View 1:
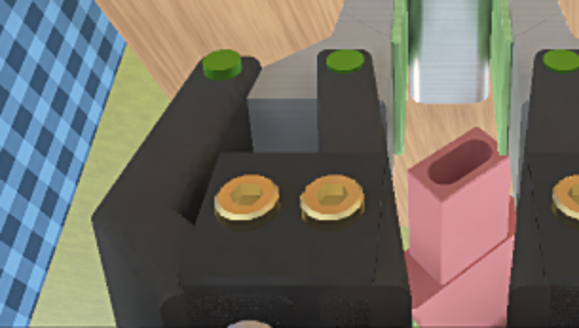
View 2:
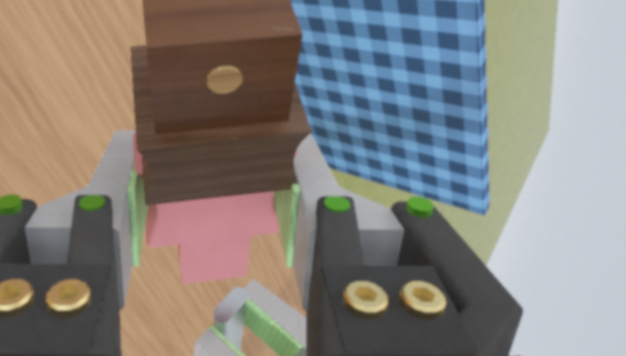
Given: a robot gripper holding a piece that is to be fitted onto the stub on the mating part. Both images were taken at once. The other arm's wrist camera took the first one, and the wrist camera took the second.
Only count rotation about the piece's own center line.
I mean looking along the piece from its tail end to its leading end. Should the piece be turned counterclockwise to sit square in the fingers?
No
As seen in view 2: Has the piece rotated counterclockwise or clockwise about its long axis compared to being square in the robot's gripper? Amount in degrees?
8° counterclockwise
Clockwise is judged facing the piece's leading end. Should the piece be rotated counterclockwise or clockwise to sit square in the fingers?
Counterclockwise
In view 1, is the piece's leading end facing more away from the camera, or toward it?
Toward
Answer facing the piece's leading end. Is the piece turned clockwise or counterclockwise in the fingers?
Clockwise
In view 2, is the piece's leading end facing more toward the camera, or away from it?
Away
